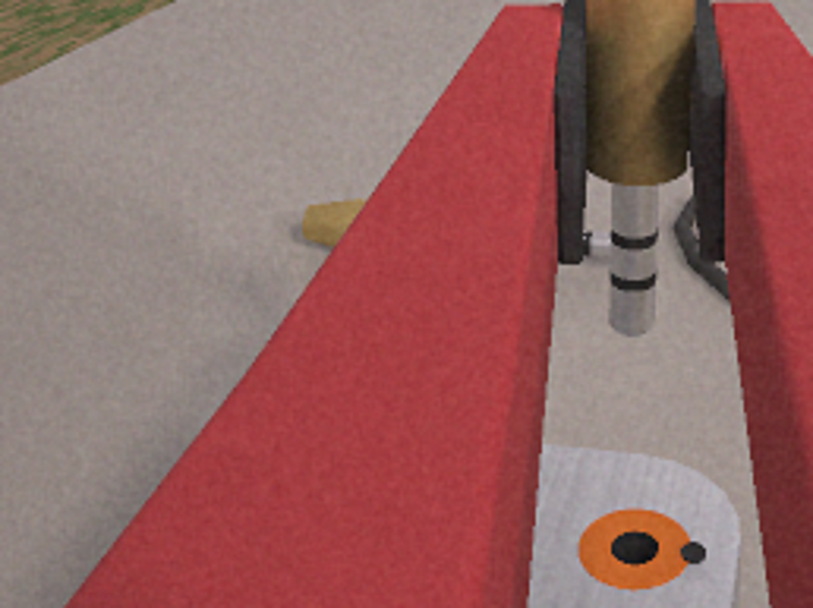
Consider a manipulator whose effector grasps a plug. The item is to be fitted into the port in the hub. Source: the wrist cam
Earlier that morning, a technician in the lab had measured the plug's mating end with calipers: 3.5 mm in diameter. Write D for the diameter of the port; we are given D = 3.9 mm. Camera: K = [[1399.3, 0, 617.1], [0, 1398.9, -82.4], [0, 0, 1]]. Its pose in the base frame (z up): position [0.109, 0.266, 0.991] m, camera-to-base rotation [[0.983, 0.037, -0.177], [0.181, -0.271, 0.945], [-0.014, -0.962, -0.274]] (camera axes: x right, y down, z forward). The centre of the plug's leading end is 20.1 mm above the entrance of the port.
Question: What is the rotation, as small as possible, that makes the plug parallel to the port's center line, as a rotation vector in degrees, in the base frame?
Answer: [-1, -2, 0]

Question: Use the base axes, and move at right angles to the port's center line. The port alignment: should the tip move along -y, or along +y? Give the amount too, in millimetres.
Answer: 0 mm

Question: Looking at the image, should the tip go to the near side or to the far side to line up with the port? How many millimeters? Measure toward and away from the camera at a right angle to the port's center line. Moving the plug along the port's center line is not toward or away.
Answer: 0 mm

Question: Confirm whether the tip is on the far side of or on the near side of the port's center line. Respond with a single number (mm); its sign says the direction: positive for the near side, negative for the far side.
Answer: 0

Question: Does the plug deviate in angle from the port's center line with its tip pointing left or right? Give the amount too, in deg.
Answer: 2.1° left

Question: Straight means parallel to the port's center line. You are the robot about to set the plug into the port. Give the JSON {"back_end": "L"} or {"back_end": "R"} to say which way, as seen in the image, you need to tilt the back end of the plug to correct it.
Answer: {"back_end": "L"}

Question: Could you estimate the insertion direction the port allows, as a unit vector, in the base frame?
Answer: [0.00, 0.00, -1.00]

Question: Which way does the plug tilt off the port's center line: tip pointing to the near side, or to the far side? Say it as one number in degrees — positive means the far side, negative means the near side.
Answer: 1.0

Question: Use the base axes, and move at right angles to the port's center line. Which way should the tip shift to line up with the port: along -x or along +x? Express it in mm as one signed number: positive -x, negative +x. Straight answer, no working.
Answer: 0

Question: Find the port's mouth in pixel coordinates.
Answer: (634, 548)

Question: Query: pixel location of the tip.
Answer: (631, 327)

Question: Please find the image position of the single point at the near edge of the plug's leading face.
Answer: (631, 337)

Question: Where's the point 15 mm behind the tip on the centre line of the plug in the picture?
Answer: (636, 149)

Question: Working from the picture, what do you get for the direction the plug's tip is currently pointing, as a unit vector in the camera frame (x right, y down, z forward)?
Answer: [-0.02, 0.96, 0.29]

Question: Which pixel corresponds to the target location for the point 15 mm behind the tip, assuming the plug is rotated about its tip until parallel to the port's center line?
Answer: (629, 147)

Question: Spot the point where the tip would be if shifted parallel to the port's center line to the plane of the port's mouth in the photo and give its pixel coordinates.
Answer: (634, 548)

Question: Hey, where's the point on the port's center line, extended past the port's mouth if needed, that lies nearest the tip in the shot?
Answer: (632, 327)

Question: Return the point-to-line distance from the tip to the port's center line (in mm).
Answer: 0
